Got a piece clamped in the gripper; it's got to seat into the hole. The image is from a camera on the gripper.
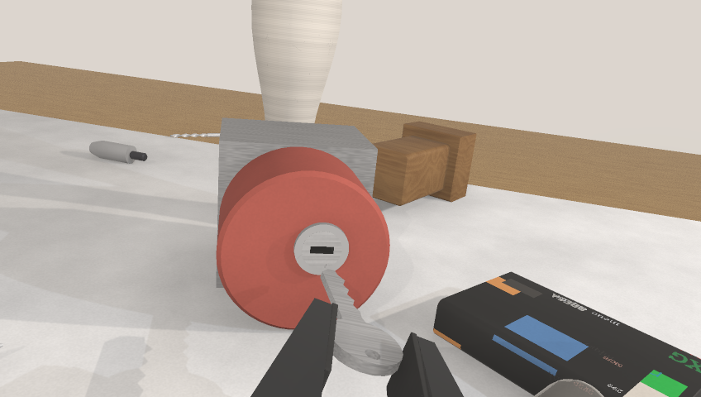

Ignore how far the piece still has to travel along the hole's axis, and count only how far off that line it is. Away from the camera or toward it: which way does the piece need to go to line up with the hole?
toward
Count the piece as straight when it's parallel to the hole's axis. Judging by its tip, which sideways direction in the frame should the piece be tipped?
Right
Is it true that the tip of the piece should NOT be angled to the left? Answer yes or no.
yes
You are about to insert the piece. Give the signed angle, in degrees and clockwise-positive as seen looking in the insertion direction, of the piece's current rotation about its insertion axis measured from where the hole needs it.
+15°
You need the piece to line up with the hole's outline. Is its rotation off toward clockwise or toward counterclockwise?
It's off toward clockwise.
